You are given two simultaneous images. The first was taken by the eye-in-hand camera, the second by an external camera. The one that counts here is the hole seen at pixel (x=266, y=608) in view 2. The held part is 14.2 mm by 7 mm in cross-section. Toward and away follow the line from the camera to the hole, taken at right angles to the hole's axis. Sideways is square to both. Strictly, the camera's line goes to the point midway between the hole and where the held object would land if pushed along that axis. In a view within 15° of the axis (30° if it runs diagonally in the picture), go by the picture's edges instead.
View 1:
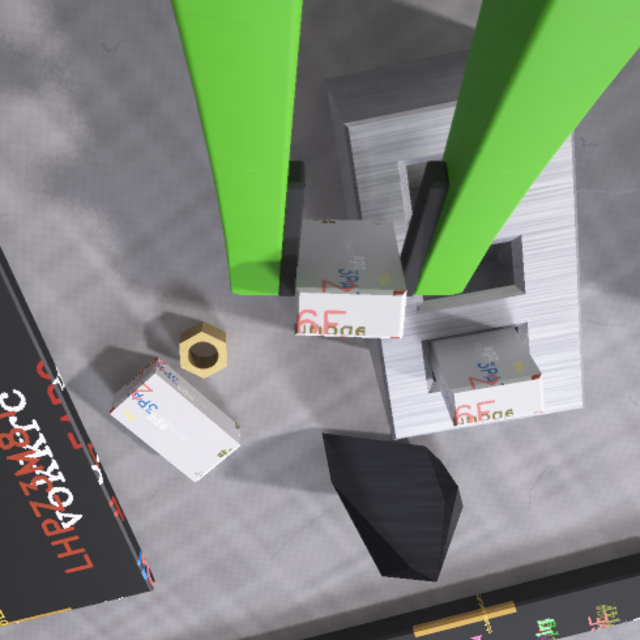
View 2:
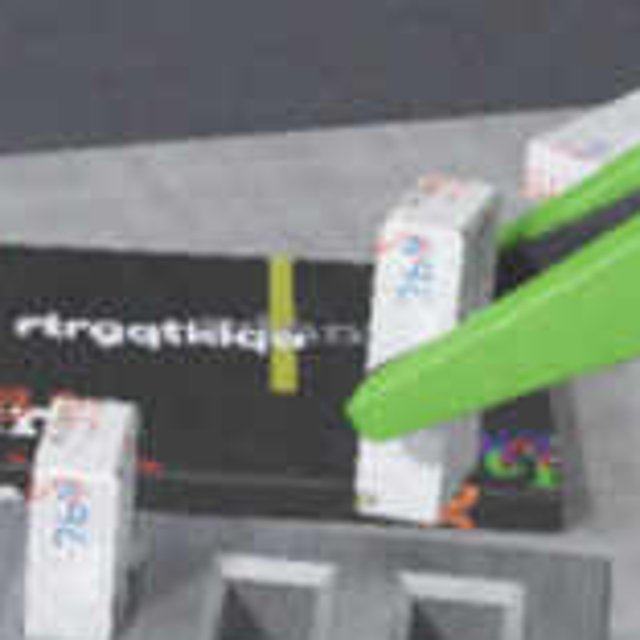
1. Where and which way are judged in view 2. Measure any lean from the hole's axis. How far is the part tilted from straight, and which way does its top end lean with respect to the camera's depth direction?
4 degrees, top end away from the camera
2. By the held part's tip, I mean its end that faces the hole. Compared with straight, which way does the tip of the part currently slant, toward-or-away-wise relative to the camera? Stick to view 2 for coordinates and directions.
Toward the camera
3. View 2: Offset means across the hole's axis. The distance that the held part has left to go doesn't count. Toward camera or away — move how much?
18.4 mm toward the camera.
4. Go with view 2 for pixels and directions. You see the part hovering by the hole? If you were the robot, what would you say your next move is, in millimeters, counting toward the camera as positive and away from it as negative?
+18.4 mm
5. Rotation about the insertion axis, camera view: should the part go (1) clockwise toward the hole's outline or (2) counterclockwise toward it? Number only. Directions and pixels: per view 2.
2
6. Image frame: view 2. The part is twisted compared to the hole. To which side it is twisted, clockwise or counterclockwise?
Clockwise
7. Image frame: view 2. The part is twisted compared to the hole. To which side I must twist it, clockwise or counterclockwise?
Counterclockwise
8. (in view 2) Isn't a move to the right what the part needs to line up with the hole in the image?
No
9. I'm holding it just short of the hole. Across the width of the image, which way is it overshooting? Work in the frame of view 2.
To the right.
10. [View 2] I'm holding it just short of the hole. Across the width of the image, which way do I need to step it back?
To the left.
